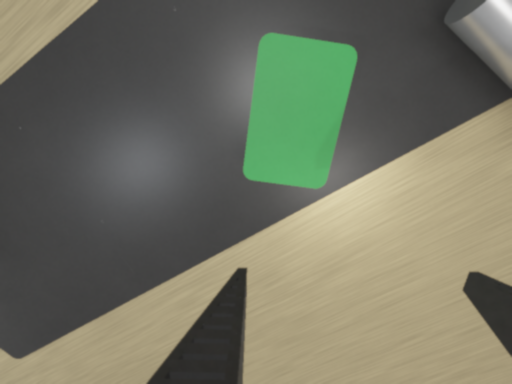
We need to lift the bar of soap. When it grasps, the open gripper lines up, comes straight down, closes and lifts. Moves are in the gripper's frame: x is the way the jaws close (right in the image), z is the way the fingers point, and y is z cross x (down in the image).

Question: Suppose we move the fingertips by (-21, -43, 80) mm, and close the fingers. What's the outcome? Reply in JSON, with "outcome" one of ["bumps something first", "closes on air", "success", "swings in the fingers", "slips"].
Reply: {"outcome": "closes on air"}
